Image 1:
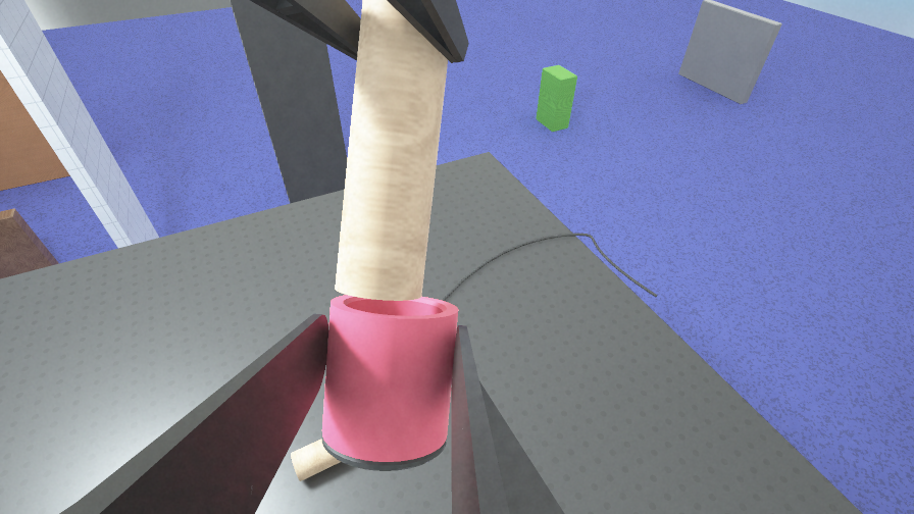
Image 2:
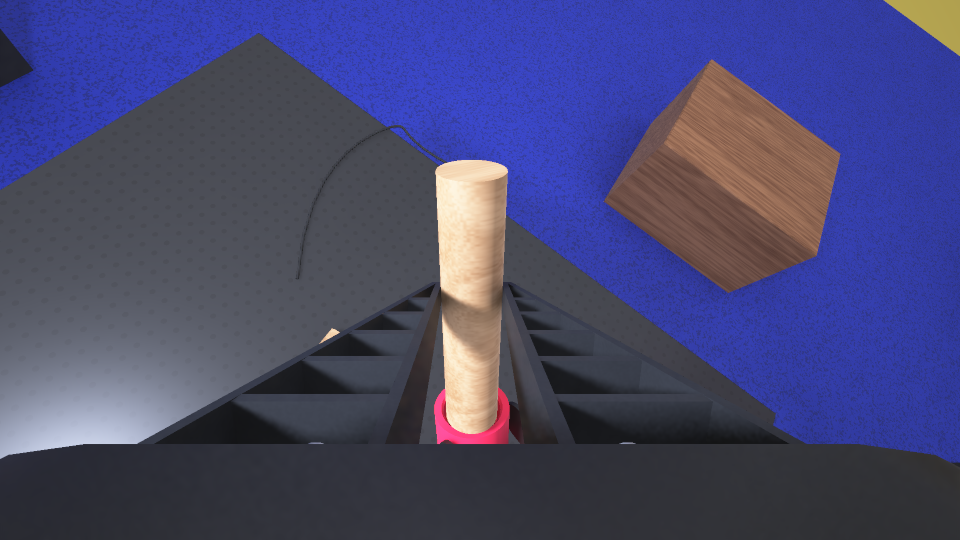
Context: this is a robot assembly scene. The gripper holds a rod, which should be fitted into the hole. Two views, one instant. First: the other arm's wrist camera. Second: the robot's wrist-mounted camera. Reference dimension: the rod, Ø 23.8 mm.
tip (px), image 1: x=378, y=291
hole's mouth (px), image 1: x=395, y=304
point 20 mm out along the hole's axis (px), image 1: x=401, y=236
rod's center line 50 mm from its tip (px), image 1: x=398, y=108
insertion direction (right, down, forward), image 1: [-0.09, 0.99, 0.08]
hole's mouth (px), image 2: x=471, y=406
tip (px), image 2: x=471, y=412
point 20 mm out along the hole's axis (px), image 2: x=470, y=377
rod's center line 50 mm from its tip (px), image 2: x=471, y=328
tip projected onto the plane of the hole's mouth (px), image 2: x=471, y=419
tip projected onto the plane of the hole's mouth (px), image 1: x=377, y=307
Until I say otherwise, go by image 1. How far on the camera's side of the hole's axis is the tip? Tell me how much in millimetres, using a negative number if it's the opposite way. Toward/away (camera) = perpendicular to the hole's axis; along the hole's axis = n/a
6
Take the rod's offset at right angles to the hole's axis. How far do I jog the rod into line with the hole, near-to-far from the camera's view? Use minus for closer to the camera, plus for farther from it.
+6 mm
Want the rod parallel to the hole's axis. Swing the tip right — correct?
yes
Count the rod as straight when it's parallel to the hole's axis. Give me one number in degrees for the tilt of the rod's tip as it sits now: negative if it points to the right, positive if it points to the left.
+2°
